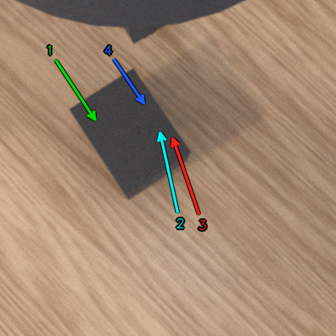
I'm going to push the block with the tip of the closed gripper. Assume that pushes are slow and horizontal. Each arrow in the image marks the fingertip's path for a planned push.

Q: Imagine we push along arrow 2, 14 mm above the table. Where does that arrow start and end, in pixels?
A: From [177, 212] to [160, 133]

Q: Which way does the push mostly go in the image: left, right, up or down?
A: up

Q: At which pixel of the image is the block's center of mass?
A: [130, 137]

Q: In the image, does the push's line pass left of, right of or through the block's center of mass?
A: Right of it

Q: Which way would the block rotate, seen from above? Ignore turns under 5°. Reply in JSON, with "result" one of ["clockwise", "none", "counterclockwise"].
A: {"result": "counterclockwise"}
